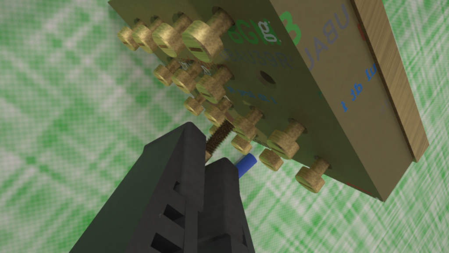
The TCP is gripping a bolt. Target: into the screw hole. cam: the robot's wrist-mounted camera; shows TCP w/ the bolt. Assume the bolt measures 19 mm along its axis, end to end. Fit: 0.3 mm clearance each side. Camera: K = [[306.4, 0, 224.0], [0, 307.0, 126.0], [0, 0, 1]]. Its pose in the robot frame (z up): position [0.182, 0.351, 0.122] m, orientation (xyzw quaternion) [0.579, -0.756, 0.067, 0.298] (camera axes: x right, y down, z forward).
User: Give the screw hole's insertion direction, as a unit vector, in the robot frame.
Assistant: [0.52, -0.86, 0.00]
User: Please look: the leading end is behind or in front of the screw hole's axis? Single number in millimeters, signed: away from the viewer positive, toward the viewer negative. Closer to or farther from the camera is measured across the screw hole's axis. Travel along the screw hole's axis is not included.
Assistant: 7.3
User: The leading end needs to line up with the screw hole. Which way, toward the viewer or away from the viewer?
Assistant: Toward
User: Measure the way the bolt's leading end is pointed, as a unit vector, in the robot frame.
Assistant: [0.58, -0.80, 0.14]
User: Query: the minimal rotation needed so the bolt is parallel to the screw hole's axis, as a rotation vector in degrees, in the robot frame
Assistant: [7, 4, -5]
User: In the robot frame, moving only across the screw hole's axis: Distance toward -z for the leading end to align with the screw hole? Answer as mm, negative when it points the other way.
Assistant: -5.8
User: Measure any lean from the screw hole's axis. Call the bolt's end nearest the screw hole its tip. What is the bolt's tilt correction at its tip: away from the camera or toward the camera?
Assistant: The tip needs 10° away from the camera.
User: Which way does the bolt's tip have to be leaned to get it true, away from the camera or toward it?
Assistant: Away
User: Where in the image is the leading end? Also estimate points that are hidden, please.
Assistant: (231, 122)
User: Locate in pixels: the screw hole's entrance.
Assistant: (265, 79)
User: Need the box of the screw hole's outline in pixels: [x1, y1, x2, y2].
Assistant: [257, 72, 273, 86]
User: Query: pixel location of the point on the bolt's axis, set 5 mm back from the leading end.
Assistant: (217, 137)
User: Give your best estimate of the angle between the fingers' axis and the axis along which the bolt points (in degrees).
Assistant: 60 deg
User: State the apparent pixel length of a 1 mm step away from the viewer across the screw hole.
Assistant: 1.7
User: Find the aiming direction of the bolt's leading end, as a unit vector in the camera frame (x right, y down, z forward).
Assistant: [0.66, -0.75, 0.02]
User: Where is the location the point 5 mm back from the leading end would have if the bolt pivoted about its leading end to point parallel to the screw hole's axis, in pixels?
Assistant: (217, 137)
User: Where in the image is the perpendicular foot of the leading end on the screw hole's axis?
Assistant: (234, 116)
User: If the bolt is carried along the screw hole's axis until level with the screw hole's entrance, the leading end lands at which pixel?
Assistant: (259, 89)
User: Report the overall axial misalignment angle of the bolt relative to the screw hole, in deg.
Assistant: 10 deg
